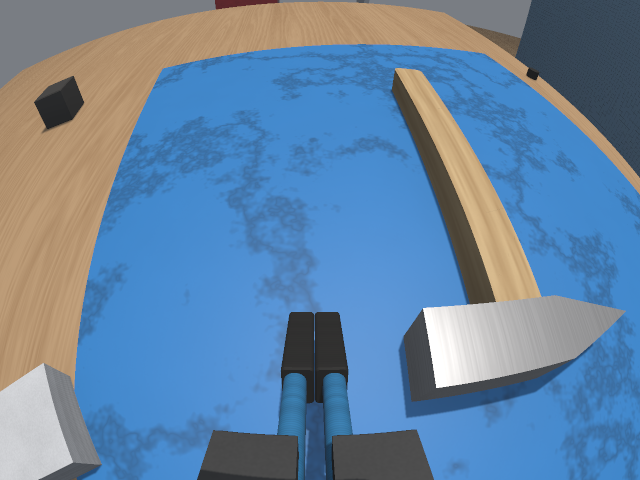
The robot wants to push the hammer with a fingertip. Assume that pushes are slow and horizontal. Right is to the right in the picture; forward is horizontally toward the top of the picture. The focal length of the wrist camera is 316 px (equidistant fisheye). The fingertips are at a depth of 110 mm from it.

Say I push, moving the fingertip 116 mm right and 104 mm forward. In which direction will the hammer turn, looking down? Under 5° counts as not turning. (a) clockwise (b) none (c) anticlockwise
a
